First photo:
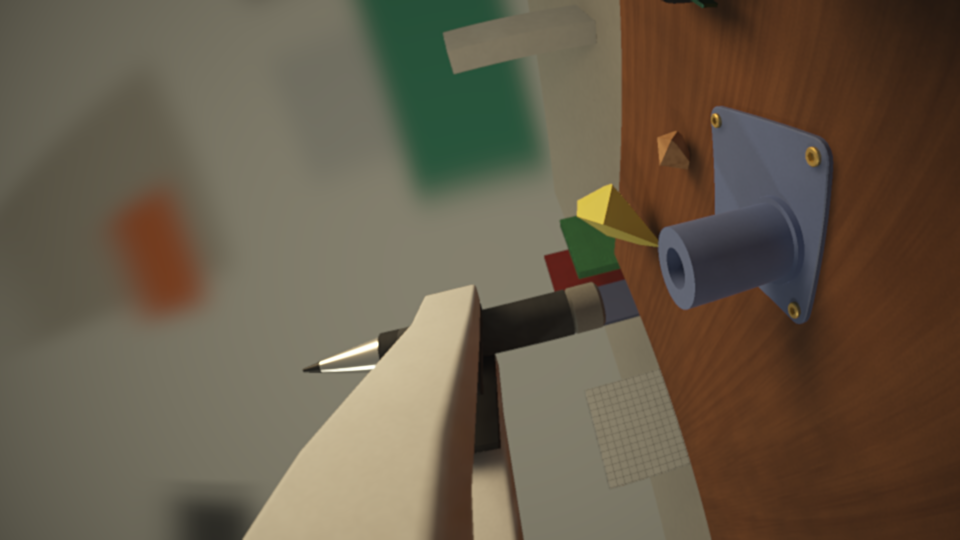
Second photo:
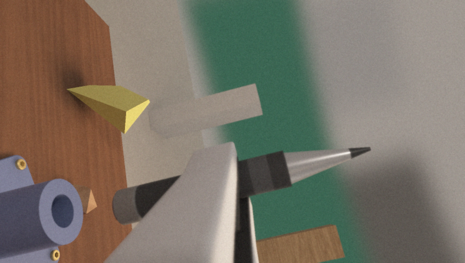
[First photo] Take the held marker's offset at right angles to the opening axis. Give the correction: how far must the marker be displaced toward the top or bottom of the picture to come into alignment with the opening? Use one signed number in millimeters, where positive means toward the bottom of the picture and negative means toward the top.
-4.2 mm
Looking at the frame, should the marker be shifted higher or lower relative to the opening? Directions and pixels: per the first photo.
Higher
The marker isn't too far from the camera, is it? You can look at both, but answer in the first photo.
No, it isn't.
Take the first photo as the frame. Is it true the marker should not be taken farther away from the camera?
No
